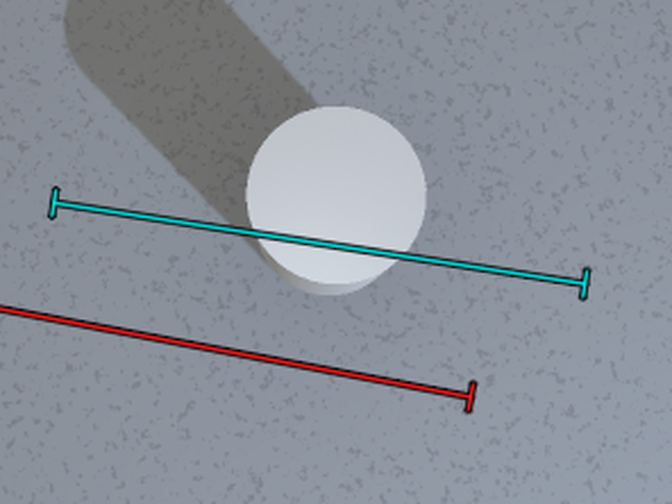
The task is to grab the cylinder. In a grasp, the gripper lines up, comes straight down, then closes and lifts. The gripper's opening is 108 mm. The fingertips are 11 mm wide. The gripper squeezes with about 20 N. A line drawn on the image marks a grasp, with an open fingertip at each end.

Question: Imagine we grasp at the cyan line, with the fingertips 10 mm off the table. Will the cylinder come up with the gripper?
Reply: Yes
